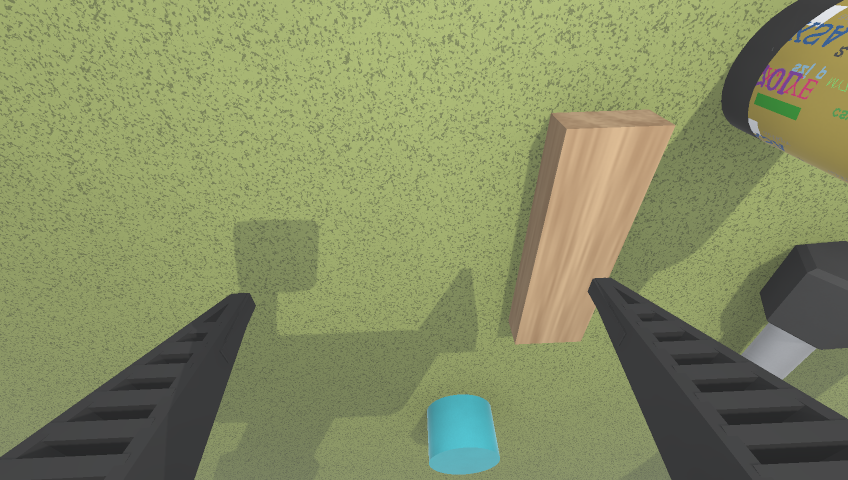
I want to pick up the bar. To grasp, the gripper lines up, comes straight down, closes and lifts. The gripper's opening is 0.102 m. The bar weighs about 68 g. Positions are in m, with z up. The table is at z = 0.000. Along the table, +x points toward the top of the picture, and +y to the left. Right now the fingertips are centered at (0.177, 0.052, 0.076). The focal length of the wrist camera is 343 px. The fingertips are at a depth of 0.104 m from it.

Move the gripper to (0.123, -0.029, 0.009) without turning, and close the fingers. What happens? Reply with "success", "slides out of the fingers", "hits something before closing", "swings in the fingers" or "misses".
success
